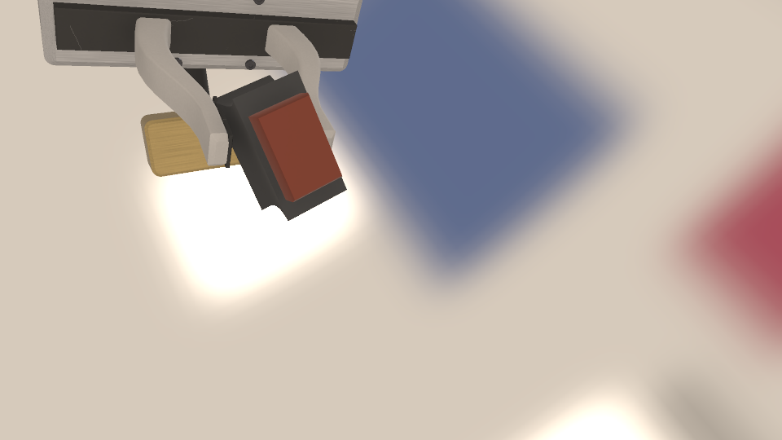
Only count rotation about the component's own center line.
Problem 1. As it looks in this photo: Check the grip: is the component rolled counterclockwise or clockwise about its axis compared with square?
Counterclockwise
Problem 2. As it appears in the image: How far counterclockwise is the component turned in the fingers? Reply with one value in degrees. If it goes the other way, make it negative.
+23
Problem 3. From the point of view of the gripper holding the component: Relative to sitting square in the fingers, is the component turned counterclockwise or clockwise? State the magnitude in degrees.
23 deg clockwise
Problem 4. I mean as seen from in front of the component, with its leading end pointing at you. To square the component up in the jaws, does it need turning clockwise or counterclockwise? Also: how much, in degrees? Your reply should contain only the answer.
23 deg clockwise
